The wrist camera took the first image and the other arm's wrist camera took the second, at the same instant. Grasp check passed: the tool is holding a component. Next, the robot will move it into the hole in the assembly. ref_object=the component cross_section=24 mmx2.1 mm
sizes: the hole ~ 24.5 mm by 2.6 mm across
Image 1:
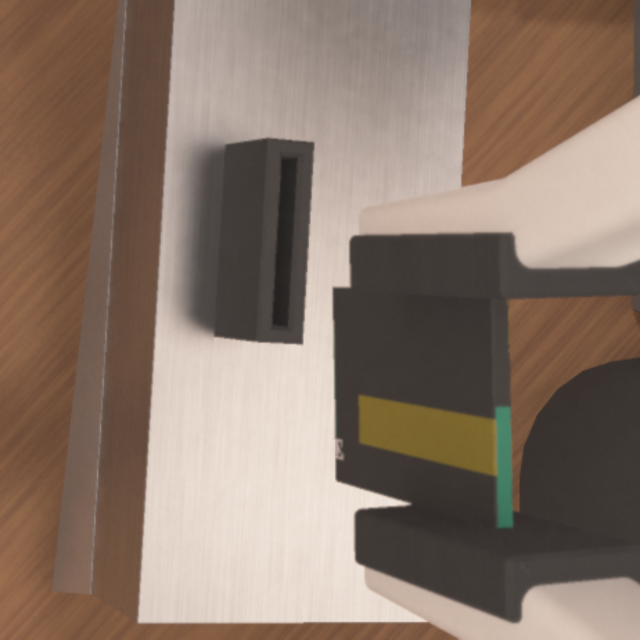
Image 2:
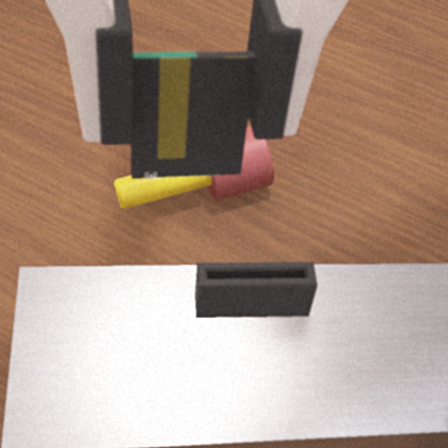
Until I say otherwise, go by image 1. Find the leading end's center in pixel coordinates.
(340, 383)

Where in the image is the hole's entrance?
(286, 241)

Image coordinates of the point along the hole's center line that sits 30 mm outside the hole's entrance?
(407, 240)

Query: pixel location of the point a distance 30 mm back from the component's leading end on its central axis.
(491, 409)

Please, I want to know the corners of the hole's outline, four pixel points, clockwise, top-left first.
(283, 155), (299, 157), (290, 327), (273, 326)

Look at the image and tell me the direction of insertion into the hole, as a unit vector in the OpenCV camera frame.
[-0.27, 0.01, 0.96]

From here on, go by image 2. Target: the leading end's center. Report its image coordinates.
(186, 174)

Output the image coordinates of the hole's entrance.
(257, 273)

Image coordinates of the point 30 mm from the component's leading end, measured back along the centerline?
(193, 63)

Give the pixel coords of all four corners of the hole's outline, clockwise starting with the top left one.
(207, 269), (305, 268), (307, 276), (207, 277)

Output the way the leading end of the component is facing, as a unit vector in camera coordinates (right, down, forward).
[-0.15, 0.64, 0.75]

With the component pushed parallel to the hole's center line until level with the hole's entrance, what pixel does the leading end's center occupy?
(181, 252)

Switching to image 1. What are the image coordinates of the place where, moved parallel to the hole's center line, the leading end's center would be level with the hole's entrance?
(237, 366)

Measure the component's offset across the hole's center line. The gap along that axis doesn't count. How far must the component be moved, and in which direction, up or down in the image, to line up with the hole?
18.3 mm up

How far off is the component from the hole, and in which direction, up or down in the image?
18.3 mm down

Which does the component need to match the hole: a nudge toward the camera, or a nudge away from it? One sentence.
It needs a nudge away from the camera.

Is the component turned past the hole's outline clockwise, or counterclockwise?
counterclockwise

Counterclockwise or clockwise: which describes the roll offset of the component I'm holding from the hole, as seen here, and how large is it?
Counterclockwise, 5°.

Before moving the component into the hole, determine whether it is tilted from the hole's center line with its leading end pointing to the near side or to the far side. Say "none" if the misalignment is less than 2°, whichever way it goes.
none
